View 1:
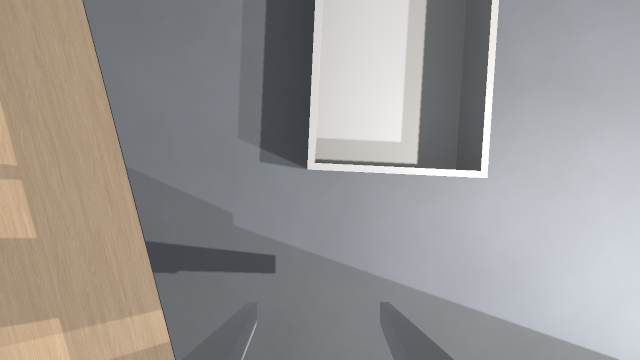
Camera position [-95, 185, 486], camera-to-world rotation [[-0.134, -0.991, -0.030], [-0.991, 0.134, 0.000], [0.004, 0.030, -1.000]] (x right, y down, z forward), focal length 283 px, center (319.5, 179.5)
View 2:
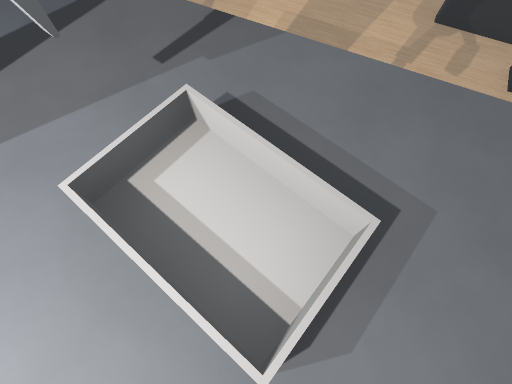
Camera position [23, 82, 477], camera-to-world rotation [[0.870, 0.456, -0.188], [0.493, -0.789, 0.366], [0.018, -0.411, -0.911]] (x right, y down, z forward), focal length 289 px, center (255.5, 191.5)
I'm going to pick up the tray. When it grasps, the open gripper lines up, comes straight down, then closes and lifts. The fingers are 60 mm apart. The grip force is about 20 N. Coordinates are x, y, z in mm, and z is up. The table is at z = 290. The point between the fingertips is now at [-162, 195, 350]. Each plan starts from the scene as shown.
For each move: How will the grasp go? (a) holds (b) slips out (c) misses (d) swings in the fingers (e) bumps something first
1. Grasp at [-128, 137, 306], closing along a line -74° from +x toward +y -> c
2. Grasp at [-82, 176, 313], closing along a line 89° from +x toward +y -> a
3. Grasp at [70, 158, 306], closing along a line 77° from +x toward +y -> c
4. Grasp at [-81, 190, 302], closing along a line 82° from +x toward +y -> a
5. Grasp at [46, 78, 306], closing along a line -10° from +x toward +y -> a
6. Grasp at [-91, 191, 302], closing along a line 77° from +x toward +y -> e
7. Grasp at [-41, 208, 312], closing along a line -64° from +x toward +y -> e
